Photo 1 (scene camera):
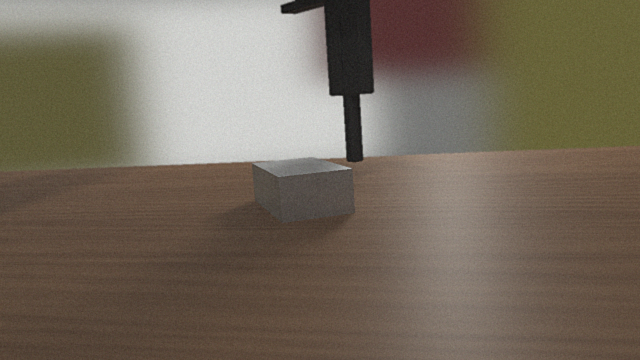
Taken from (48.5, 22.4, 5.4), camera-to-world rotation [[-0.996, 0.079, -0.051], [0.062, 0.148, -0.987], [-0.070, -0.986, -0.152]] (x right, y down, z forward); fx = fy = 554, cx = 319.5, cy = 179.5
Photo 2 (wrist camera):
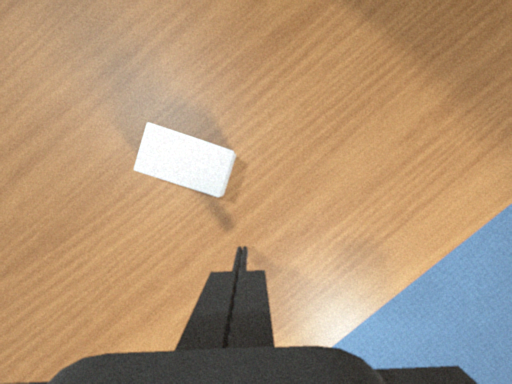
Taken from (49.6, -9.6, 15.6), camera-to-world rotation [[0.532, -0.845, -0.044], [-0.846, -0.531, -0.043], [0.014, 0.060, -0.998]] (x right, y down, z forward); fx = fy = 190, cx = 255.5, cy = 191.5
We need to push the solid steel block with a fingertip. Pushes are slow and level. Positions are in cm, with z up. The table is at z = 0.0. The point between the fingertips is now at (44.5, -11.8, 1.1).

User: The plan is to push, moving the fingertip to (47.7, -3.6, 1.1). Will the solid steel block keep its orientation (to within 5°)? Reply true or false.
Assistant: false

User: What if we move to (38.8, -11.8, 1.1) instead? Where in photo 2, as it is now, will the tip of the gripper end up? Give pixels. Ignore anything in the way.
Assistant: (204, 310)
